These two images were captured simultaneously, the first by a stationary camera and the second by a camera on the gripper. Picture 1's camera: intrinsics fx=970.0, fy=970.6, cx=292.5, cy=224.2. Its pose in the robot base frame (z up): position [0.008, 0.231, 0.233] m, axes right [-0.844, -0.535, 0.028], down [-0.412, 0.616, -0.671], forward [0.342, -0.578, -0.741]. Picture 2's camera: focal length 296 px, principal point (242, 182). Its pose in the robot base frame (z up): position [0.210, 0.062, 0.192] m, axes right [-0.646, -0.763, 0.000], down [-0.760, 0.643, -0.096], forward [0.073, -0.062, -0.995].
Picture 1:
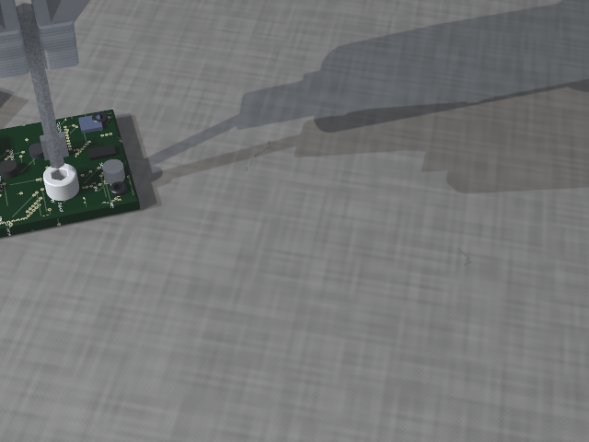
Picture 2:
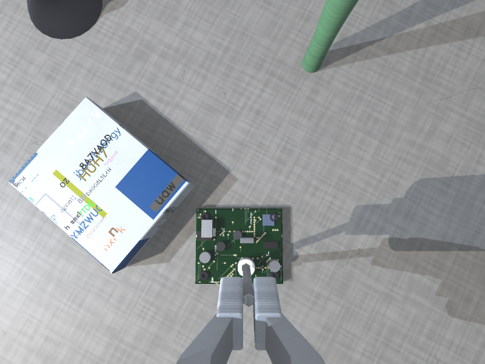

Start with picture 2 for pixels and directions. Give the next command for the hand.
It's lined up and straight, so slide it straight in.

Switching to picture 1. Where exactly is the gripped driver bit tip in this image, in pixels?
(57, 164)

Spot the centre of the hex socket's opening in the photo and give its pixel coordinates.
(59, 173)

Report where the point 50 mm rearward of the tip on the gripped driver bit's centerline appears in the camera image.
(30, 34)

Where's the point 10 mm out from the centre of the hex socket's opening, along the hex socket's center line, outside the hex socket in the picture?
(54, 151)

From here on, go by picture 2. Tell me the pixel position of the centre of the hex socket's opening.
(246, 268)

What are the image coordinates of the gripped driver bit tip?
(246, 269)

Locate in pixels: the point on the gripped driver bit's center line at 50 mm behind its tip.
(248, 293)

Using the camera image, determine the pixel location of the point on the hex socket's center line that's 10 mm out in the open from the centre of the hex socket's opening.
(246, 271)

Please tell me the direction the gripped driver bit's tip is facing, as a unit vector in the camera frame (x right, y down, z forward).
[0.00, 0.10, 1.00]

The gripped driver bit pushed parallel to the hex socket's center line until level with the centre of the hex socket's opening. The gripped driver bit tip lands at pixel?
(246, 268)

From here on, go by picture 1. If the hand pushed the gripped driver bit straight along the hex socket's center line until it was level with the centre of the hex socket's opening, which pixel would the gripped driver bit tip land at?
(59, 173)
